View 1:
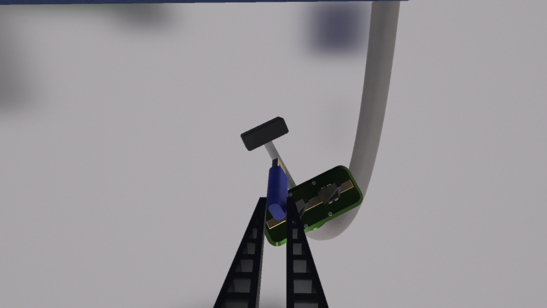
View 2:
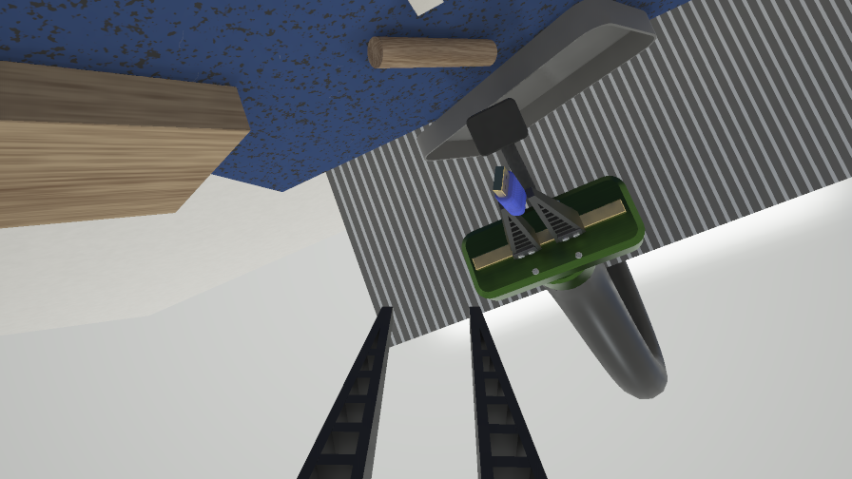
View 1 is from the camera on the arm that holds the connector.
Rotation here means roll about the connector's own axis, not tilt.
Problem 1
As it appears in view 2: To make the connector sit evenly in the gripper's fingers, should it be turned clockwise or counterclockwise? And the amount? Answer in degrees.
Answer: 26.3° counterclockwise

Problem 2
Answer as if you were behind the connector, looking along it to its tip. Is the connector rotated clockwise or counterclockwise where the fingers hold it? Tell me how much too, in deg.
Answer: 26.3° counterclockwise

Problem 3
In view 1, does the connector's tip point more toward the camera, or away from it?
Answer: Away

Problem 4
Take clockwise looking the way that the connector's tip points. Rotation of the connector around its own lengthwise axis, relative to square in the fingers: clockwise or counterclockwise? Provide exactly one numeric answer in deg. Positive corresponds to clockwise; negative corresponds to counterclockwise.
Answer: -26.3

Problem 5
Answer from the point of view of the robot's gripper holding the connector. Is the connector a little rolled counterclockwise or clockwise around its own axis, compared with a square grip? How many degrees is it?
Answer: 26.3° counterclockwise
